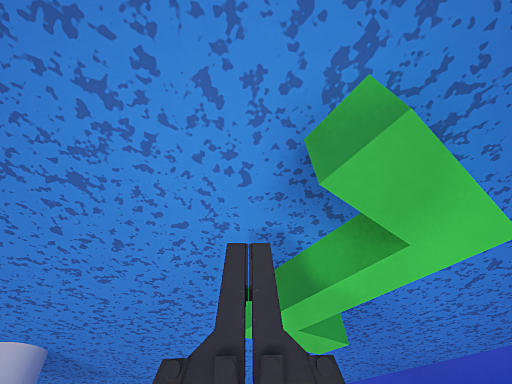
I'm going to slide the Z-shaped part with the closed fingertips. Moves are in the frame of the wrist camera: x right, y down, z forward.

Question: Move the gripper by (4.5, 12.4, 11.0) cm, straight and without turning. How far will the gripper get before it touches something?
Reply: About 4.2 cm
